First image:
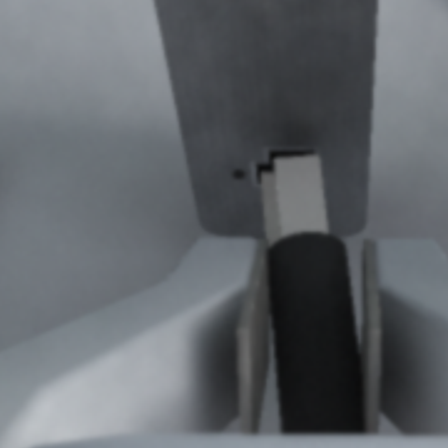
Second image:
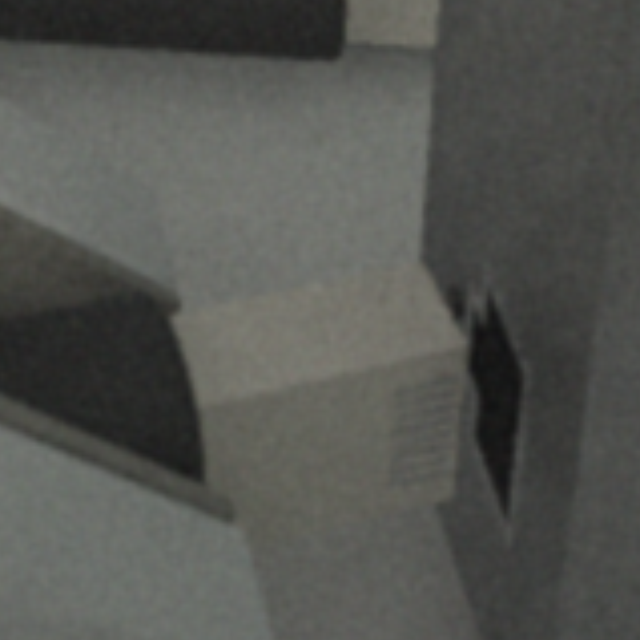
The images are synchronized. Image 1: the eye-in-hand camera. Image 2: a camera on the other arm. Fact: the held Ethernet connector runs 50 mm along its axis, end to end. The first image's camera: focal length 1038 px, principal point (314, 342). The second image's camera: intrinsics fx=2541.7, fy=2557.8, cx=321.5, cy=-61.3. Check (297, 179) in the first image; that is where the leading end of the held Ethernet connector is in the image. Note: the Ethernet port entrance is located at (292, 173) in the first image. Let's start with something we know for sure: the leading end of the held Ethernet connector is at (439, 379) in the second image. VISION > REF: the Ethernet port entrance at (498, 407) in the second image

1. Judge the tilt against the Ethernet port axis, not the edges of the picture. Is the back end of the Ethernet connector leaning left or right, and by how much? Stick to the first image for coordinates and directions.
Right, 6°
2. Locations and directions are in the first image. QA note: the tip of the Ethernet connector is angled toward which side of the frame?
Left
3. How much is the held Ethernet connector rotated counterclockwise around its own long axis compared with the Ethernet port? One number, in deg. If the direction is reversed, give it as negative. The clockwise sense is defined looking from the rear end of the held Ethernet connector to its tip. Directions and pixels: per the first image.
0
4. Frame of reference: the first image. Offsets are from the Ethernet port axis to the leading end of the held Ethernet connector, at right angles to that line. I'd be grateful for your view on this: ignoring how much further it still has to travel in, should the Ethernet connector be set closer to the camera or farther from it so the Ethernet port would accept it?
farther
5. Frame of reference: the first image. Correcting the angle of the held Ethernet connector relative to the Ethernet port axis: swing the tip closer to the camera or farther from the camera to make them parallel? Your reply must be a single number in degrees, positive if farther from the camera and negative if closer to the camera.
0
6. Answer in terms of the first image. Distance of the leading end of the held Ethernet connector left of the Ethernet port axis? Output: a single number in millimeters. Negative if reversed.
-0.7
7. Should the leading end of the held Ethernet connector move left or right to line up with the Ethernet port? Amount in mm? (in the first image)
0.7 mm left
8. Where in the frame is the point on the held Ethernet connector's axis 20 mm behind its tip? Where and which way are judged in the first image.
(309, 292)
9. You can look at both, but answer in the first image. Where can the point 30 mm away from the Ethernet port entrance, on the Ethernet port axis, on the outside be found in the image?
(287, 343)
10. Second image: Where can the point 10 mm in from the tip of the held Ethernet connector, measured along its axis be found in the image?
(264, 421)
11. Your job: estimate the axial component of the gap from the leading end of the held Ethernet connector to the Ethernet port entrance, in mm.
3.9
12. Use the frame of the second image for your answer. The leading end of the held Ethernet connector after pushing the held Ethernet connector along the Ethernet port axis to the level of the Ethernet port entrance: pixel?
(508, 369)
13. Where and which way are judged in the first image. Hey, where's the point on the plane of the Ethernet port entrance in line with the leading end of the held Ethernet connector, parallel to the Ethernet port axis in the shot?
(298, 158)
